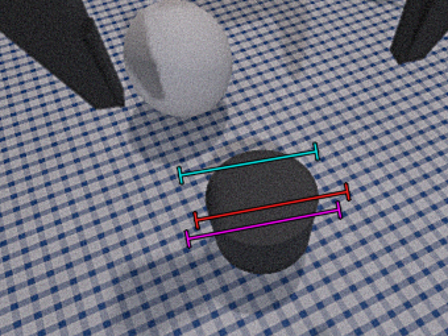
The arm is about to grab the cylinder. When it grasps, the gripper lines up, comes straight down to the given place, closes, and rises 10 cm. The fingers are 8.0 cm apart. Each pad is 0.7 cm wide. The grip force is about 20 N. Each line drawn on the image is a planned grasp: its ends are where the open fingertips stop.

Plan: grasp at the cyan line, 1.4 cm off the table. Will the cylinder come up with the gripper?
No.
